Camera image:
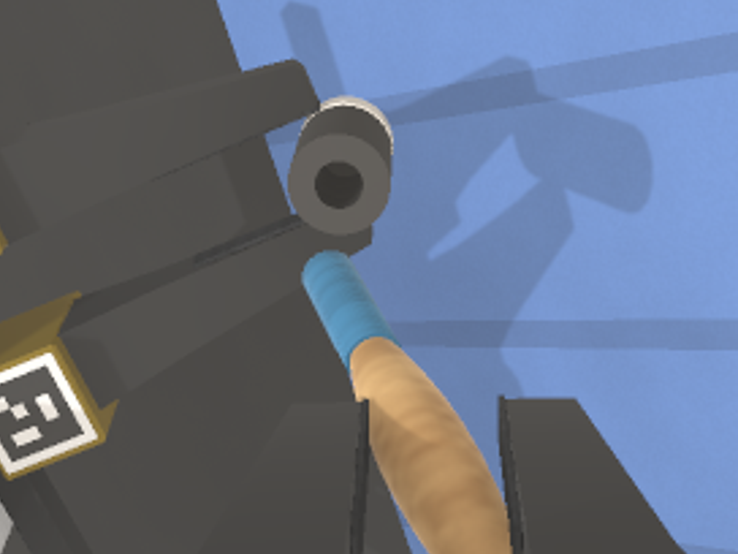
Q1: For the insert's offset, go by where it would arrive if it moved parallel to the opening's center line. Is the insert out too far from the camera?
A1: Yes
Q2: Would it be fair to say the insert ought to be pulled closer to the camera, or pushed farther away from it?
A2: pulled
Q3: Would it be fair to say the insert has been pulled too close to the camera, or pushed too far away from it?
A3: pushed
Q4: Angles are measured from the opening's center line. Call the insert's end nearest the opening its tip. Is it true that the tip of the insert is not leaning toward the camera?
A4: No
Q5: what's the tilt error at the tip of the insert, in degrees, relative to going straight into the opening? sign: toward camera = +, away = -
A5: +7.0°
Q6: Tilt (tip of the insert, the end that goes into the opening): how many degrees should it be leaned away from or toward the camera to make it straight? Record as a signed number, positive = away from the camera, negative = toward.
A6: 7.0°
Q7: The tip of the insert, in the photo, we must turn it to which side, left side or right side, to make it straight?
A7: right
